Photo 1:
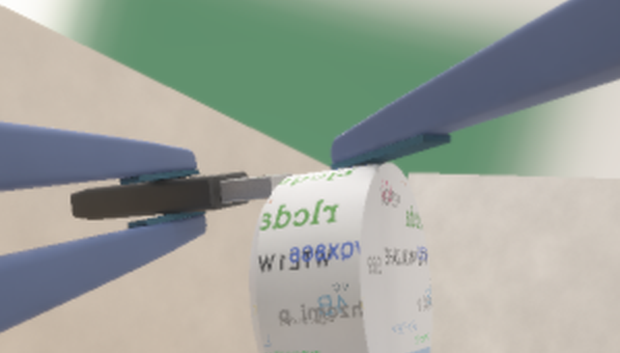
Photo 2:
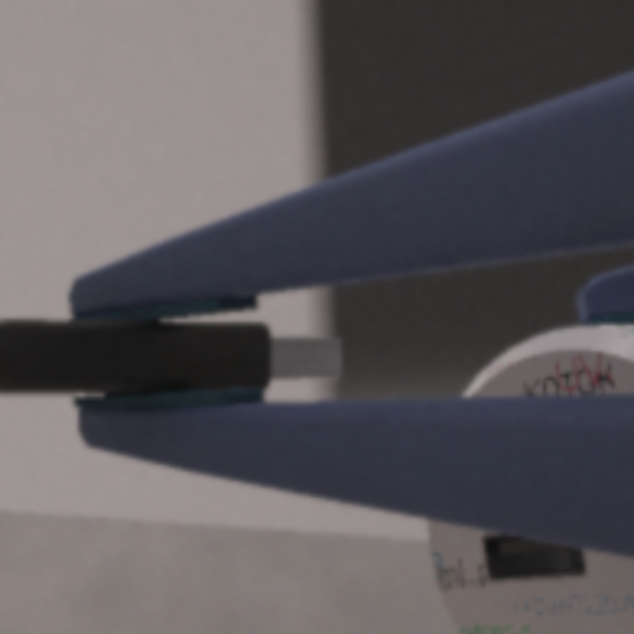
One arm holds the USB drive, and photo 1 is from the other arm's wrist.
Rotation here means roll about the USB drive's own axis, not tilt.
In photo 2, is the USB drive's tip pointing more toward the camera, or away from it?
away
